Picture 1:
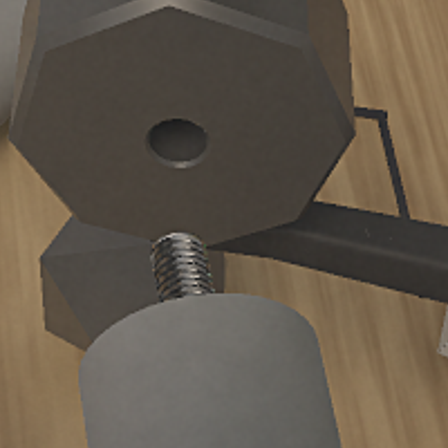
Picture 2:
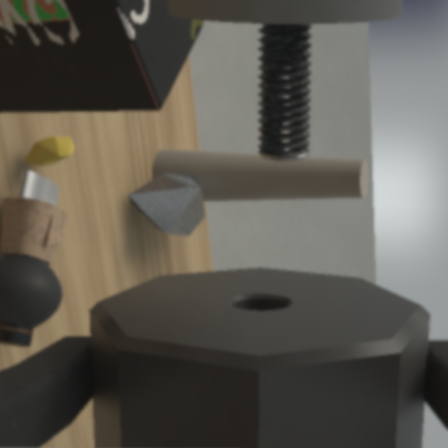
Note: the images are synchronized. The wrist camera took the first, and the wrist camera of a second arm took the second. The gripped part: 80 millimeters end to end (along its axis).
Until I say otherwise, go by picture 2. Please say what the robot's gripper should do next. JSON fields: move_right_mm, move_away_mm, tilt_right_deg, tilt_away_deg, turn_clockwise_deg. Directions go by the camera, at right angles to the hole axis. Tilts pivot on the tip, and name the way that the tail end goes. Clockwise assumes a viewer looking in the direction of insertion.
{"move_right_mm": -3.2, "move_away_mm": 0.7, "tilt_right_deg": 1, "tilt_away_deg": 10, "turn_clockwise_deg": 0}
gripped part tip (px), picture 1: (177, 249)
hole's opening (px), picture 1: (178, 144)
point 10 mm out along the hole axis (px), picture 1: (176, 193)
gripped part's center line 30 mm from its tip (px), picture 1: (211, 430)
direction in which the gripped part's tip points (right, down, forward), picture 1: [-0.18, -0.88, 0.44]
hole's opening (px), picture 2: (260, 301)
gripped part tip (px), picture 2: (283, 154)
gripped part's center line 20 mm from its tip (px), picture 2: (285, 15)
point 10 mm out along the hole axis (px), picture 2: (261, 239)
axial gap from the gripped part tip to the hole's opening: 23.1 mm
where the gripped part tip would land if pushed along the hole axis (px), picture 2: (280, 303)
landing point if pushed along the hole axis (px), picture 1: (181, 128)
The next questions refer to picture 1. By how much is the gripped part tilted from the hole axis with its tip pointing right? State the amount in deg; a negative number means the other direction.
-10
